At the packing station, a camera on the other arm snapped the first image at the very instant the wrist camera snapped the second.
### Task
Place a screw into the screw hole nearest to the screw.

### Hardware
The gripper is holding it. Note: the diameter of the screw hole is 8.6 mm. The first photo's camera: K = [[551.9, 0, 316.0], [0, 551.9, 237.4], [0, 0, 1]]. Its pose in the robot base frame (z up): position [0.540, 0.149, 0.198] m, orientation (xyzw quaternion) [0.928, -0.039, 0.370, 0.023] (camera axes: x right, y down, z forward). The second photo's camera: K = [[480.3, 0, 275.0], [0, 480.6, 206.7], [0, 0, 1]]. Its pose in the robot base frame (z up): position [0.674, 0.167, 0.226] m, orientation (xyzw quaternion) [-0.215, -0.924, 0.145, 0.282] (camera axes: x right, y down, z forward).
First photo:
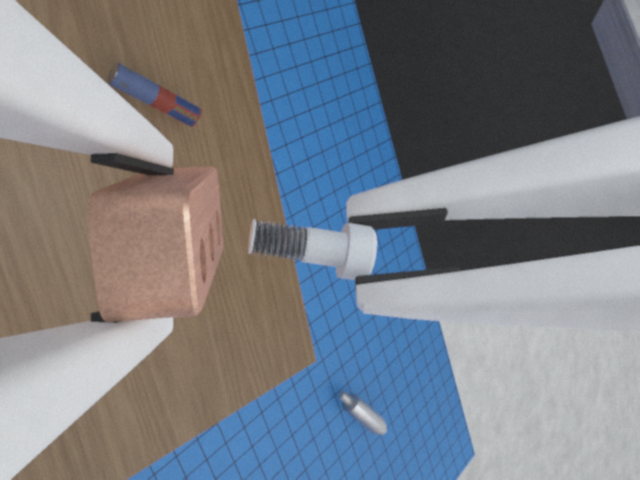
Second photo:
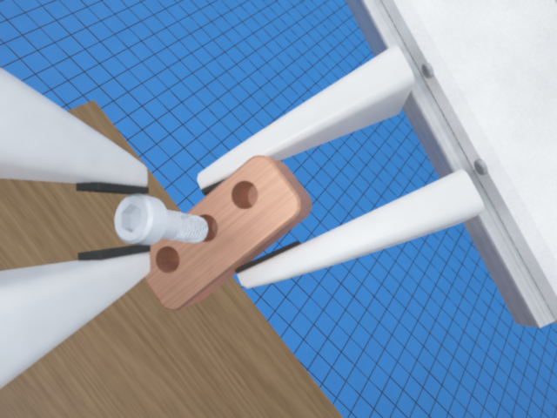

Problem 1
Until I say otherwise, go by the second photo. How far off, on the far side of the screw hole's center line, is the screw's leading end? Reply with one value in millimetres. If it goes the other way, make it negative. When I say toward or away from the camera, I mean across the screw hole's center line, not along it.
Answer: -2
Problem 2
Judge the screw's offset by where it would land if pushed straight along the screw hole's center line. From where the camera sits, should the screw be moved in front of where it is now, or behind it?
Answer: behind
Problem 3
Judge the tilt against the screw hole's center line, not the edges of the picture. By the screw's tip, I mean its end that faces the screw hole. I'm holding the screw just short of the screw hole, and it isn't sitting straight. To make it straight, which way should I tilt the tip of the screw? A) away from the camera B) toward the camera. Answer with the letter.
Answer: A
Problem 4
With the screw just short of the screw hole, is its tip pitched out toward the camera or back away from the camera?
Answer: Out toward the camera
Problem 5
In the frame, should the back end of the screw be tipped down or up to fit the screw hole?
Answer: down
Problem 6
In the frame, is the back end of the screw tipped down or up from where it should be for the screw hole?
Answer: up
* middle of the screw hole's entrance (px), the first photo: [211, 242]
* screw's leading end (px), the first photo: [250, 236]
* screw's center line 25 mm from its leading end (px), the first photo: [361, 253]
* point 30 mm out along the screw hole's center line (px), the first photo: [348, 233]
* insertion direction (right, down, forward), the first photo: [-1.00, 0.06, -0.08]
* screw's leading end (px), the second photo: [197, 229]
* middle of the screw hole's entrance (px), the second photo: [205, 228]
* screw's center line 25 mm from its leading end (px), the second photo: [136, 218]
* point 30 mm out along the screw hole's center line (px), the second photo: [152, 233]
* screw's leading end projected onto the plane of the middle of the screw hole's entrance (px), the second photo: [209, 228]
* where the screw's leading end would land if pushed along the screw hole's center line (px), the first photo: [210, 238]
